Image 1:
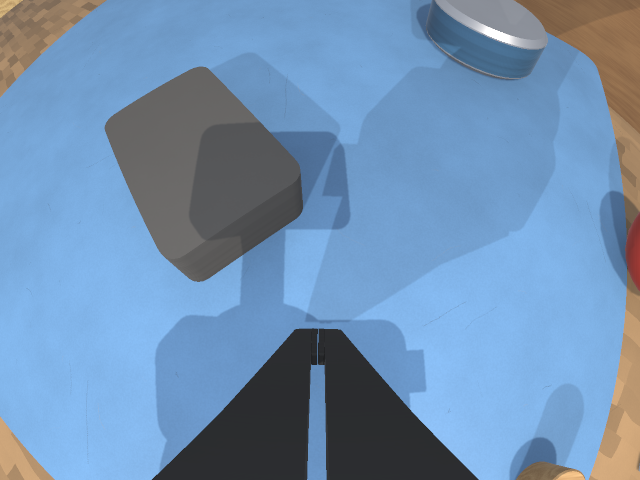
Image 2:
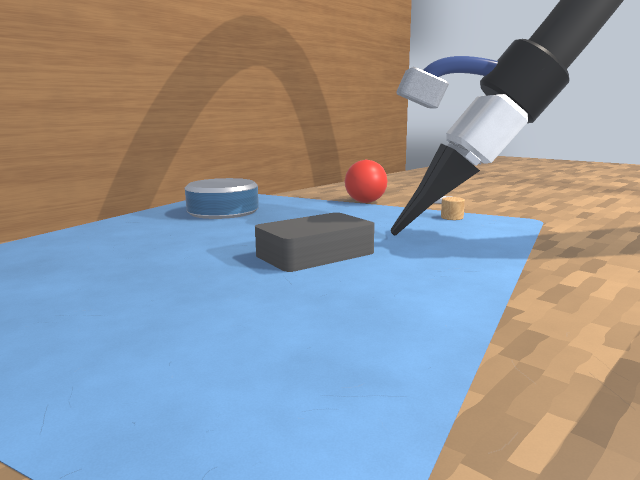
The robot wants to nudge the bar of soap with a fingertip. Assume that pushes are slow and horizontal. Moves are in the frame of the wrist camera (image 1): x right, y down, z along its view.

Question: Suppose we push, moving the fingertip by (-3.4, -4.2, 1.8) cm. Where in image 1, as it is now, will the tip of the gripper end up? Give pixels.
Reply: (233, 216)

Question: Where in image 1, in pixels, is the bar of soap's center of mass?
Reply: (194, 160)

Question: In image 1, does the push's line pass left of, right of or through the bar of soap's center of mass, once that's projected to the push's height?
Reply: Through it

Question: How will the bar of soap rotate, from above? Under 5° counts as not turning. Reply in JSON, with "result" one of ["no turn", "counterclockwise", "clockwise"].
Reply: {"result": "no turn"}
